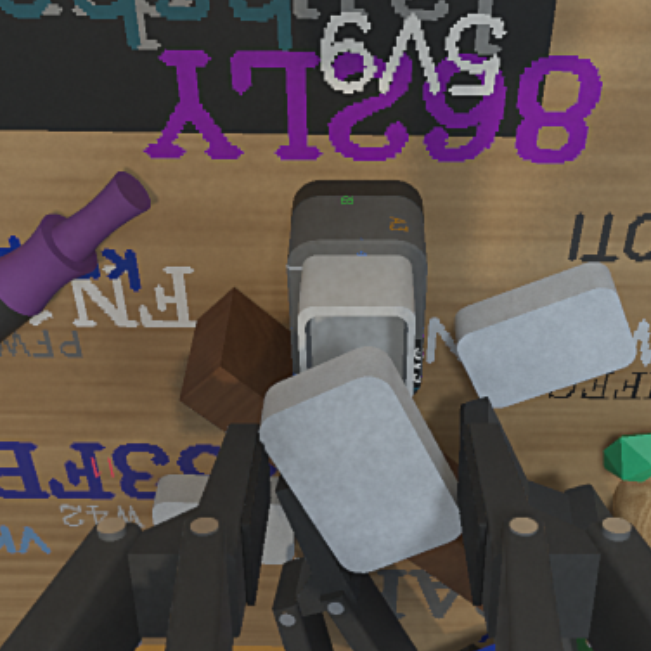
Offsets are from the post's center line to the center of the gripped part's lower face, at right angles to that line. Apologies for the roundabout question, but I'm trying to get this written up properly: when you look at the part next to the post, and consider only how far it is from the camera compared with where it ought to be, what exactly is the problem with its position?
It's too far from the camera
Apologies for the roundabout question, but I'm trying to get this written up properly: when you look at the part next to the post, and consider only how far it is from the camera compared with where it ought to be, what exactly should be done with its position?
Move it closer to the camera
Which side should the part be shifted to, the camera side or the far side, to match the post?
The camera side, 2 mm.
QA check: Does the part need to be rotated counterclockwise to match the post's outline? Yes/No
No
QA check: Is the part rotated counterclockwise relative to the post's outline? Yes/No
Yes
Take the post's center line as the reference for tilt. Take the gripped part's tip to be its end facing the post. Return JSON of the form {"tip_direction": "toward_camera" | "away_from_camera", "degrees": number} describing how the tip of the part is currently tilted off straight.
{"tip_direction": "away_from_camera", "degrees": 9}
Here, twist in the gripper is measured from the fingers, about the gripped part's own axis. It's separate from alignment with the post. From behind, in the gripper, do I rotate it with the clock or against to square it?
with
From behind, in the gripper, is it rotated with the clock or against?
against
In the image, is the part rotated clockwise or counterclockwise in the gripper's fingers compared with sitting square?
counterclockwise
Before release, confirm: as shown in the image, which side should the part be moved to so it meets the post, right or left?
Left
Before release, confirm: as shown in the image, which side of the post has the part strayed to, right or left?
Right
